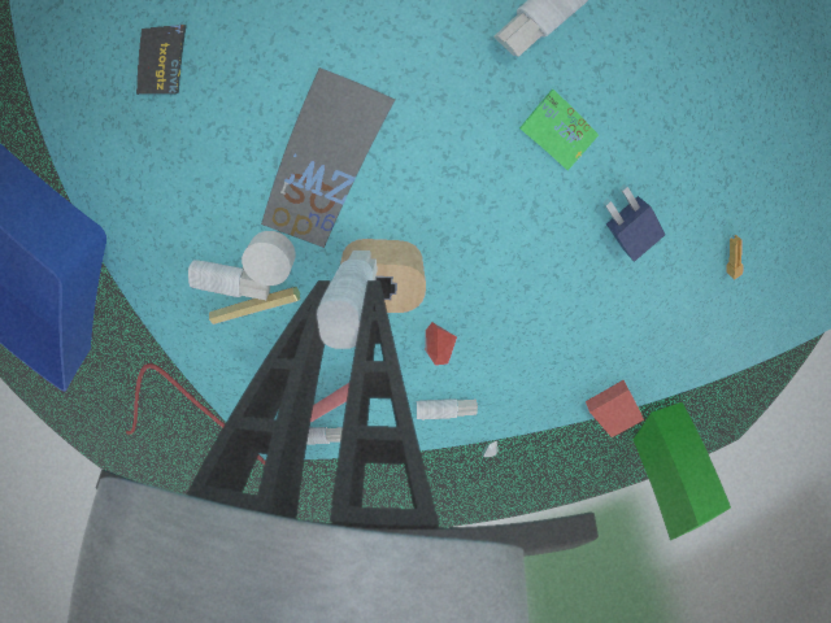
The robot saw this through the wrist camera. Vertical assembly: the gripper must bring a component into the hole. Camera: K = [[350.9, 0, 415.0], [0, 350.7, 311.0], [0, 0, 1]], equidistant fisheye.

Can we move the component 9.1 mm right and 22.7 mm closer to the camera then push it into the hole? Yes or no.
No. That move goes the wrong way. Swing the component's tail end 5° right and 12° farther from the camera, pivoting on its tip. Roll it 6° clockwise, as seen from its tail end. Shift the component 9.1 mm right and 22.7 mm farther from the camera. Then slide it straight in.

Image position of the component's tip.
(362, 264)

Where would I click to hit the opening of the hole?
(382, 288)

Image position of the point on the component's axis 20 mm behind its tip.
(353, 286)

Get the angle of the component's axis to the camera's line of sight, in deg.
23

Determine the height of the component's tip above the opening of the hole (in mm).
16.1

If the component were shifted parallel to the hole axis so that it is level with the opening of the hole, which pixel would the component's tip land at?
(365, 243)
